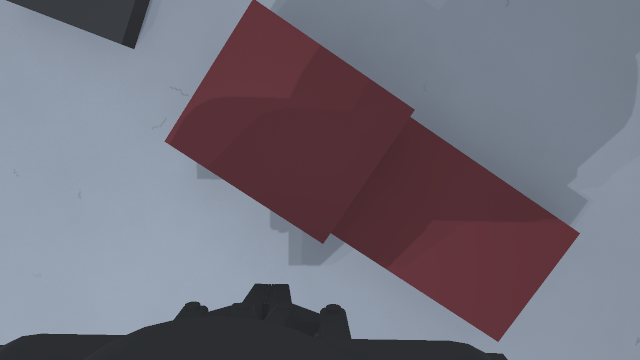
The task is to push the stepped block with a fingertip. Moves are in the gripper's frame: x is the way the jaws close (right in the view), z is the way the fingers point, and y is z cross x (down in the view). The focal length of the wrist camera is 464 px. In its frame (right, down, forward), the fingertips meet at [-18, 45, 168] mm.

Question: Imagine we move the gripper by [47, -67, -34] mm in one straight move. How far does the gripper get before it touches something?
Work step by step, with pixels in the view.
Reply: Path of the gripper's tip: [271, 302] to [435, 118]
Height above the table: 23 mm to 56 mm
After 27 mm, a finger hits the stepped block at [323, 242].
Answer: About 27 mm

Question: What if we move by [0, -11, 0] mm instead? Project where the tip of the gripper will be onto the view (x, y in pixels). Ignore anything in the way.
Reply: [271, 274]

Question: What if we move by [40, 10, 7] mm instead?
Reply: [376, 321]

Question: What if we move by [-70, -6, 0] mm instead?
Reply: [76, 282]

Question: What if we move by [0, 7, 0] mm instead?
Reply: [271, 322]

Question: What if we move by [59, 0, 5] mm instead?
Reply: [429, 300]
